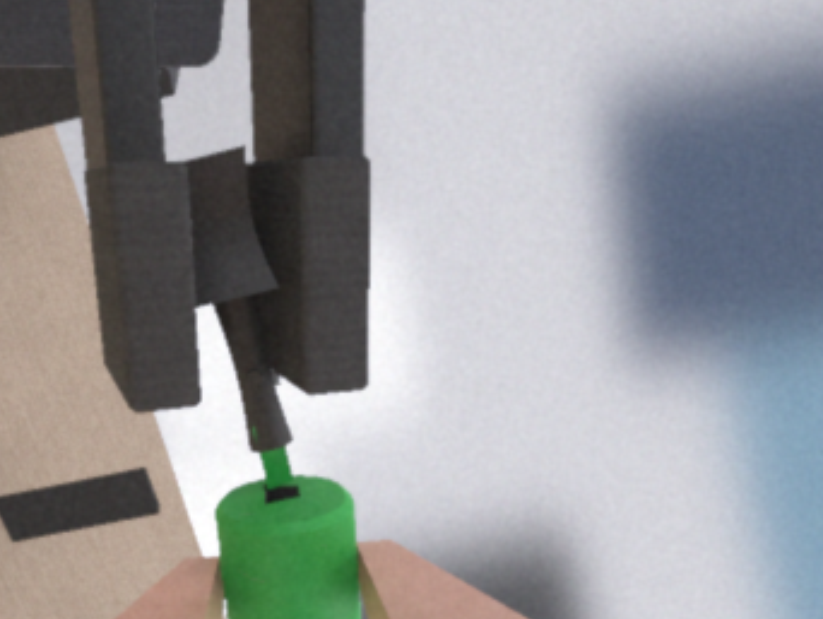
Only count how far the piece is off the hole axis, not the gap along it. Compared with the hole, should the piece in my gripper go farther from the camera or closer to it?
It should go closer to the camera.
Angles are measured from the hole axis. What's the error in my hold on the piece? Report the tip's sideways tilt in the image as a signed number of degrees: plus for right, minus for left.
8.4°
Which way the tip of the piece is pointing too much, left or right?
It points too much to the right.
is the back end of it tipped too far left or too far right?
left
